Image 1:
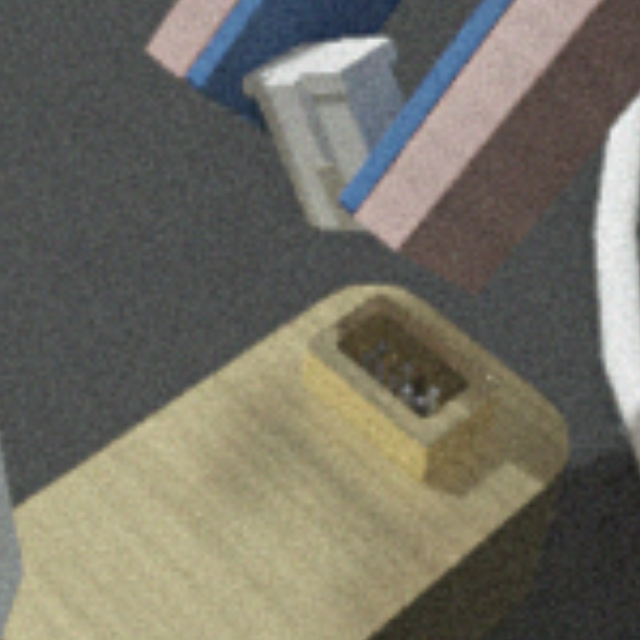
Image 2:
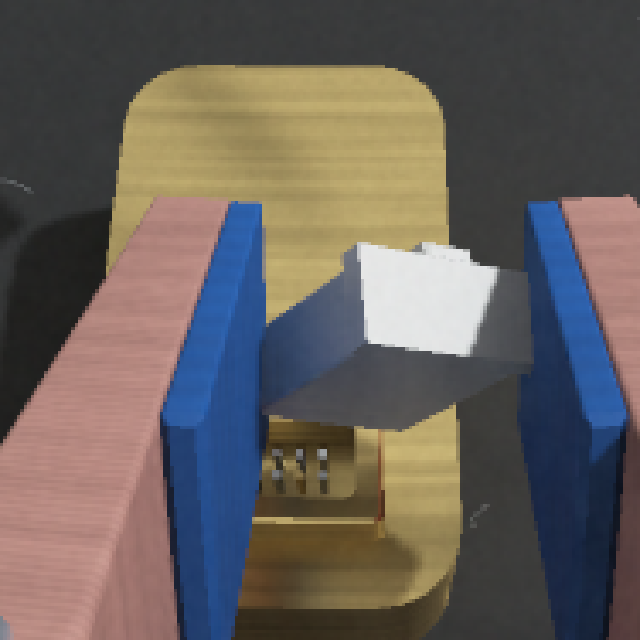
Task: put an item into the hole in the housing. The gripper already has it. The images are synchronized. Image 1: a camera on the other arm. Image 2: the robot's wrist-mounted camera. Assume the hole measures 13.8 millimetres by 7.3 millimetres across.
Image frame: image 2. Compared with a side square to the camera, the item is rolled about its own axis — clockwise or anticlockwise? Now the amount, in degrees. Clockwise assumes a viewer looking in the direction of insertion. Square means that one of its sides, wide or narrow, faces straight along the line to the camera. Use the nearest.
33° clockwise

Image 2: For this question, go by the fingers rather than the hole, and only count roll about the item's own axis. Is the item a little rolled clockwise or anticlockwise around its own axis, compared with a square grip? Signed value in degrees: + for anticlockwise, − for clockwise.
6

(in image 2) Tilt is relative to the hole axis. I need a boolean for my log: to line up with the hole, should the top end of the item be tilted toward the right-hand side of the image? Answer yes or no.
no

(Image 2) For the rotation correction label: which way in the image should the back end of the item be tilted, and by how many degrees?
Left, 33°

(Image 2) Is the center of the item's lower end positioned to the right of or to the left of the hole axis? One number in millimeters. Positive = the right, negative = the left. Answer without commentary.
5.2

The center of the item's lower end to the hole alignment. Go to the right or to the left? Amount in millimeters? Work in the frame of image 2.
5.2 mm left
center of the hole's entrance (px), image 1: [401, 364]
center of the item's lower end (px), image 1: [375, 215]
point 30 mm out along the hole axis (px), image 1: [425, 153]
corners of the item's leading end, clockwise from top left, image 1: [309, 229], [353, 197], [443, 200], [398, 234]
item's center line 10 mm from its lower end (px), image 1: [337, 121]
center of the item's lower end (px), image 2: [327, 385]
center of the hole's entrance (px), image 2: [275, 458]
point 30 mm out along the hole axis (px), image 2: [240, 328]
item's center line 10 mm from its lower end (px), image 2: [402, 340]
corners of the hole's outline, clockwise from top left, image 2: [197, 418], [355, 421], [355, 498], [193, 494]
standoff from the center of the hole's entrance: 18.4 mm
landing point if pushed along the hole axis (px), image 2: [336, 456]
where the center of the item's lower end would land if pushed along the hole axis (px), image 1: [365, 336]
